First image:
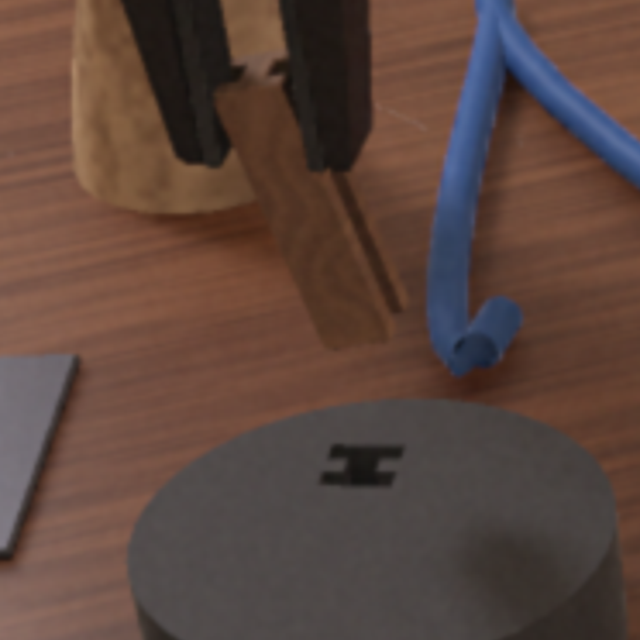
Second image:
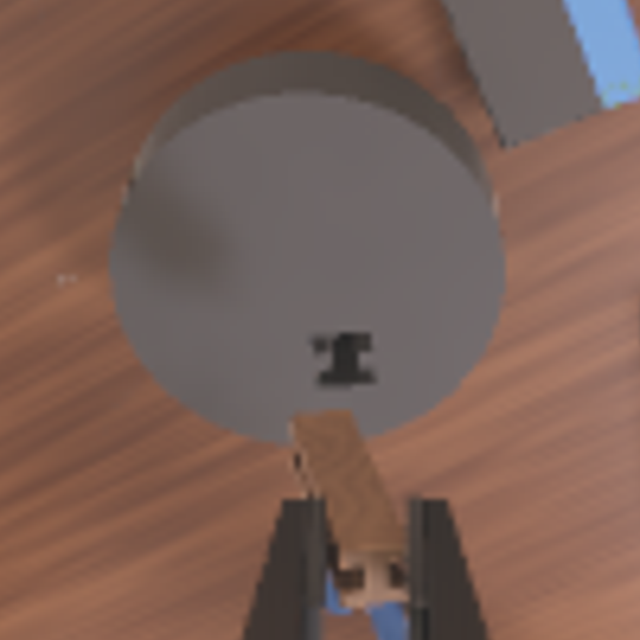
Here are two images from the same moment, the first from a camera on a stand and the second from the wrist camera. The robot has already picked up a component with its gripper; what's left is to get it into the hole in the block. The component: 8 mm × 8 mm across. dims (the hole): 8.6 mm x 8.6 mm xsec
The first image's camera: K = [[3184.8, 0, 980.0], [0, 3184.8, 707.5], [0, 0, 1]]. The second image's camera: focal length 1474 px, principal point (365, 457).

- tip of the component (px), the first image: (368, 326)
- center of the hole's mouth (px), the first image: (361, 465)
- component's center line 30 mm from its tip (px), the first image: (266, 94)
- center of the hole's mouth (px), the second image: (343, 360)
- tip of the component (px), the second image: (320, 436)
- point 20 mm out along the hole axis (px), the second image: (342, 438)
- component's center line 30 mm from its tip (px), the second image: (369, 563)
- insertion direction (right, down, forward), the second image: [0.00, -0.57, 0.82]
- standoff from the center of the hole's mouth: 18.2 mm
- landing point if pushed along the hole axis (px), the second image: (322, 366)
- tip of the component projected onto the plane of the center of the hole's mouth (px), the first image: (389, 462)
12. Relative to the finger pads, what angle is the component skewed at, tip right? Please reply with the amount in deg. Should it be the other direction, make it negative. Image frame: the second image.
-12.5
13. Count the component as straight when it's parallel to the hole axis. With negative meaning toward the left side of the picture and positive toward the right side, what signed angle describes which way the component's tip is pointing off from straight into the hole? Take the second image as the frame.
-12.2°
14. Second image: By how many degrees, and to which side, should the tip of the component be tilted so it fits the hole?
12.2° to the right
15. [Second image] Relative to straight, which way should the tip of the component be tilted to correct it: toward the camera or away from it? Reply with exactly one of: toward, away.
toward
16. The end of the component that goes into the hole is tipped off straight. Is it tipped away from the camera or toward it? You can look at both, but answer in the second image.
away
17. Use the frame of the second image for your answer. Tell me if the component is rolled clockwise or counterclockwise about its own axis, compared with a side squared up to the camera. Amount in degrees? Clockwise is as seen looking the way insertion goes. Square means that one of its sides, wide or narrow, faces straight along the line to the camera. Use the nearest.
Unclear from this view: probably between 28.0° clockwise and 4.0° counterclockwise. I'd look again from closer, or from another side.
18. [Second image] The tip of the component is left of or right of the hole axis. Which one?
left
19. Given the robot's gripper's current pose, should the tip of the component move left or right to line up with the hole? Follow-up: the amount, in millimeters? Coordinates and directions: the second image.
right, 3.0 mm
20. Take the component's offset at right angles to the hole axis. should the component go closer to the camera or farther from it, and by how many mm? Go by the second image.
closer to the camera, 1.1 mm
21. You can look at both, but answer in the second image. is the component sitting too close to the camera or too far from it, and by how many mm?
too far from the camera, 1.1 mm
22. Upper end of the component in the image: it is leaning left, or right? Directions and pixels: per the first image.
left
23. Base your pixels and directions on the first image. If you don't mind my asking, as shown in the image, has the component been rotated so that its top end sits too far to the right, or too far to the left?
Its top end sits 13.0° too far to the left.
